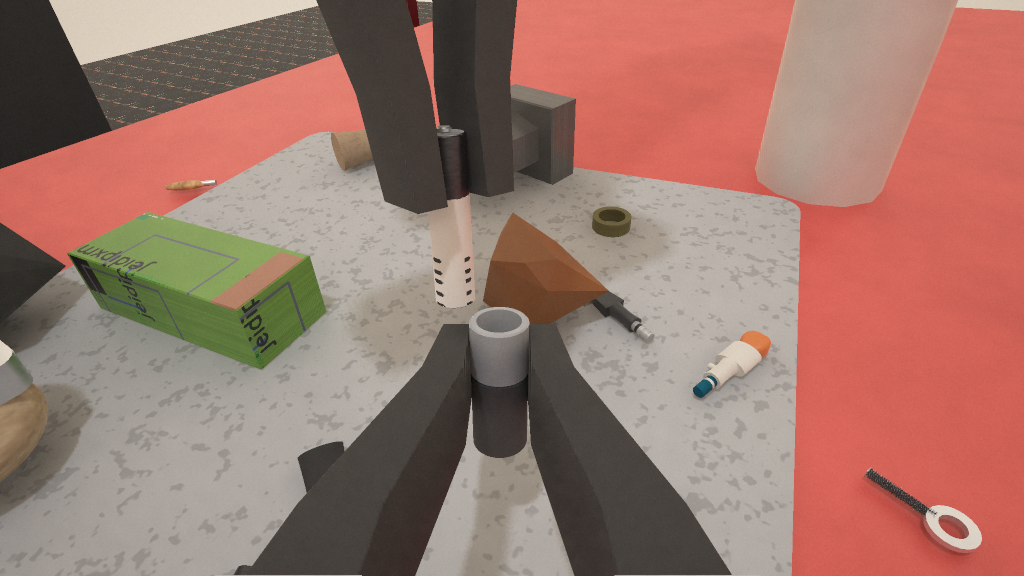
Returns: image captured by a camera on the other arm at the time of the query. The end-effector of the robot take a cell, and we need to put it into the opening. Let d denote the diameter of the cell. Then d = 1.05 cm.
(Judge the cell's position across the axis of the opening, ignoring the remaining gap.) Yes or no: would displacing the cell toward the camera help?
Yes

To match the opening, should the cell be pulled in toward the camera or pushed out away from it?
Pulled in

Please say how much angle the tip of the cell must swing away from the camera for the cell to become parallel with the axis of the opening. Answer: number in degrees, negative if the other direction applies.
1

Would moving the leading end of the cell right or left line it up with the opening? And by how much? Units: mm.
Right, 11 mm
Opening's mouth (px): (499, 320)
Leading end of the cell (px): (455, 300)
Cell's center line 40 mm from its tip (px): (445, 149)
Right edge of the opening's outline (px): (522, 319)
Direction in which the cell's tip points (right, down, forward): [0.02, 0.90, 0.43]
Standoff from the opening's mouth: 2 mm
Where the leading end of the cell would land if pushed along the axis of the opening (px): (456, 306)
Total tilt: 2°
